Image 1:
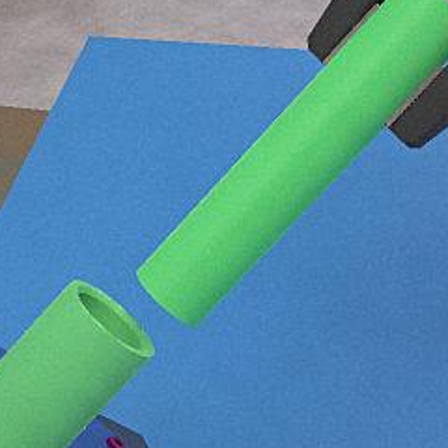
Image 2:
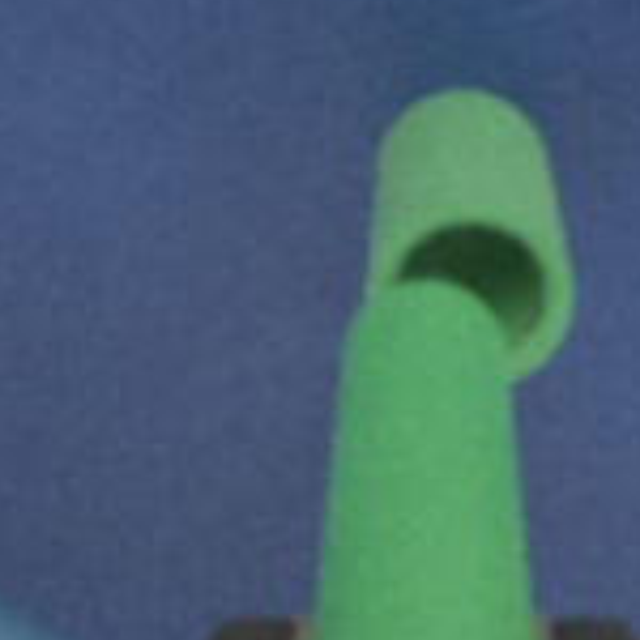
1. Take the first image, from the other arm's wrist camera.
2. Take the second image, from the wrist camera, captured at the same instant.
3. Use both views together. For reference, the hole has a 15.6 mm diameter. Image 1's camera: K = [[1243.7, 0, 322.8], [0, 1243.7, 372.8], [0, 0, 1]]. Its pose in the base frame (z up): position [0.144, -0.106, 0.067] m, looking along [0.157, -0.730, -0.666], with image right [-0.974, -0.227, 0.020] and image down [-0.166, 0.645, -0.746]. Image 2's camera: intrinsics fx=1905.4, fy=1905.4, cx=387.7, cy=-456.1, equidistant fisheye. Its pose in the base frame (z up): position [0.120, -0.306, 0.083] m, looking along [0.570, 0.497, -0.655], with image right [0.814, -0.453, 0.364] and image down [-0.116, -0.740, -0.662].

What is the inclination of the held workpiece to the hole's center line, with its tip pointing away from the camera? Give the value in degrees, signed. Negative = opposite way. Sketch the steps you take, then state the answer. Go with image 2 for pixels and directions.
If it were straight, the held workpiece would be seen about 23° from end-on
It's seen about 23° from end-on
Its back end leans 23 - 23 = 0°
=> 0

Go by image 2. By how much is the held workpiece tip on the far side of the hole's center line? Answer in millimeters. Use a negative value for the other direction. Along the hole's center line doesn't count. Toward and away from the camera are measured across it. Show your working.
Image 2: tip at (424, 353), hole at (470, 298)
Image 1: tip at (167, 298), hole at (112, 318)
Let g be the gap along the axis, d the offset away from image 2's camera, and s the offset to the right in image 2
s ≈ -4.6 mm
In image 2 it looks 5.2 mm out along the axis: 0.37 g + 0.93 d + 0.03 s = 5.2
In image 1 it looks 9.7 mm out along the axis: 0.96 g + 0.25 d + 0.09 s = 9.7
Solving: g = 10.1 mm, d = 1.7 mm
=> 1.7

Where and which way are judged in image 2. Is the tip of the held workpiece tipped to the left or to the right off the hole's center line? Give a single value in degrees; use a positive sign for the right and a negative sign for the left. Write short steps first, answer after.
Tip at (424, 353)
50 mm back along its center line: (423, 613)
If it were straight, that would be at (423, 613)
The difference has a component of 0.0 px to the left
At about 13.98 px/mm, that's 0.0 / 13.98 = 0.0 mm
Its back end leans asin(0.0 / 50) = 0° that way
=> 0
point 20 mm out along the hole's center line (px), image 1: (183, 242)
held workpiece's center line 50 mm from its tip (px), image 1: (350, 101)
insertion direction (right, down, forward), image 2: [0.02, 0.02, 1.00]
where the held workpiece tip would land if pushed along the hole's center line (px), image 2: (424, 316)
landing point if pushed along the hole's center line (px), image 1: (132, 335)

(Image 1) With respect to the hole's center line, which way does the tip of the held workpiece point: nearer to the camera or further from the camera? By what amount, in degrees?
0 deg

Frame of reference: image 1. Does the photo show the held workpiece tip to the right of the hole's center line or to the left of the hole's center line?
right

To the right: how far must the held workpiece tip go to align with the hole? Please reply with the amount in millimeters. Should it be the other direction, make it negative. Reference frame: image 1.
-5.0
